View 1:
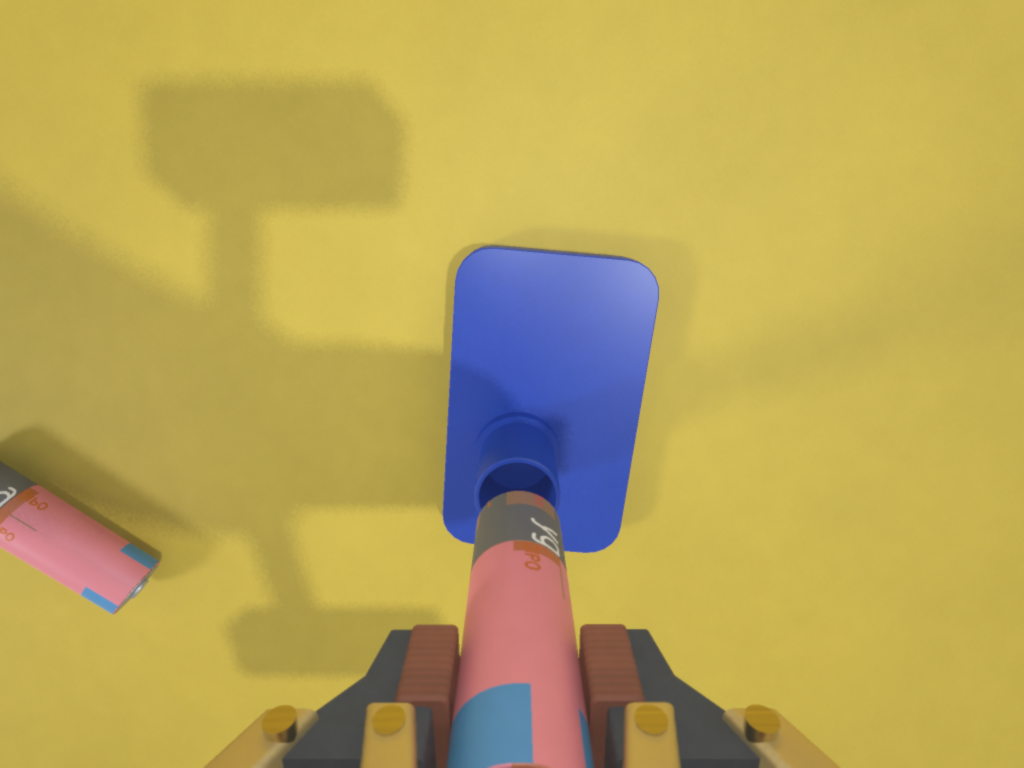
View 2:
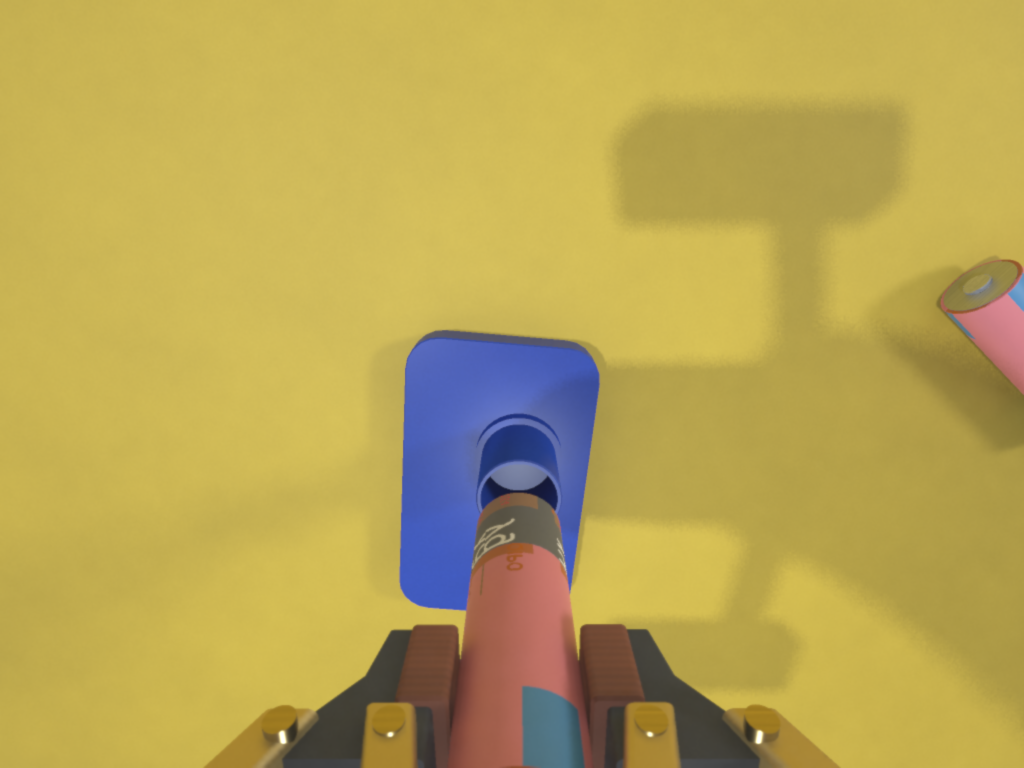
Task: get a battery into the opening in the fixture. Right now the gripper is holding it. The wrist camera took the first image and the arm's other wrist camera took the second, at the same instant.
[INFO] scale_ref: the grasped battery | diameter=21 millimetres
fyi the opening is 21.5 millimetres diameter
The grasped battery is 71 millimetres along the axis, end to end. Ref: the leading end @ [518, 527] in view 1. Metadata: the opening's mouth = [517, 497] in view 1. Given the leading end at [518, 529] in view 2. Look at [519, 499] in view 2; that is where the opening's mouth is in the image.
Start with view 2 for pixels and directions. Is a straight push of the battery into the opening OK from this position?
Yes. It's lined up and straight, so push it straight in.
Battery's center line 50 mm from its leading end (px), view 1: [519, 695]
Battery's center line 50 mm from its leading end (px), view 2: [519, 698]
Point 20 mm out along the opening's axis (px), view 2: [519, 541]
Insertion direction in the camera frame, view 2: [0.01, -0.31, 0.95]
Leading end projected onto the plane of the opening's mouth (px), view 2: [518, 499]
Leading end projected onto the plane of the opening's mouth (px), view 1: [518, 497]
